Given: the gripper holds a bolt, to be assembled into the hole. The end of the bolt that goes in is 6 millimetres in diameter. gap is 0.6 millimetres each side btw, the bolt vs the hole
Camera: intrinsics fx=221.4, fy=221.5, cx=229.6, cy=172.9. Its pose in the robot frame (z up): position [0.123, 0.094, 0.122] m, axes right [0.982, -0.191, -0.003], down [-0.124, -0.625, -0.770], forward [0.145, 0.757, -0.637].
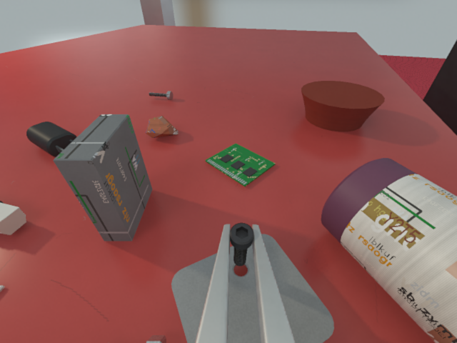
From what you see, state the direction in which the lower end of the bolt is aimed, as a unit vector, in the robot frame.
[0.02, 0.12, -0.99]
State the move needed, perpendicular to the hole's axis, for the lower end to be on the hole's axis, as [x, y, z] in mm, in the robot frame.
[0.9, 0.5, 0.0]
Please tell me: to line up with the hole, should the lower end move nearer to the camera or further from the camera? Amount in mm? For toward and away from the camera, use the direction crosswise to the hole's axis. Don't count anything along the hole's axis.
Further, 0.7 mm
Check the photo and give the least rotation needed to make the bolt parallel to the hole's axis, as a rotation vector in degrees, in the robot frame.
[-7, 1, 0]
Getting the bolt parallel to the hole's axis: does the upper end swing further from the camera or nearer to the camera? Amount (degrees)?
Further, 7°
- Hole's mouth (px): (240, 268)
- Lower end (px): (239, 260)
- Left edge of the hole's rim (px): (233, 268)
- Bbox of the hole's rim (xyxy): [233, 261, 247, 275]
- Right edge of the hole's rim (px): (247, 269)
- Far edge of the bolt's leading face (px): (240, 254)
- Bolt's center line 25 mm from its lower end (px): (241, 234)
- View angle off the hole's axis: 27°
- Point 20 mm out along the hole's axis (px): (242, 246)
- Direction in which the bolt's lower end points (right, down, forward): [0.00, 0.69, 0.73]
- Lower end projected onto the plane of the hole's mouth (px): (239, 269)
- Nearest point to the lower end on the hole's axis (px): (241, 259)
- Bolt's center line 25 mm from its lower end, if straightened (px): (241, 227)
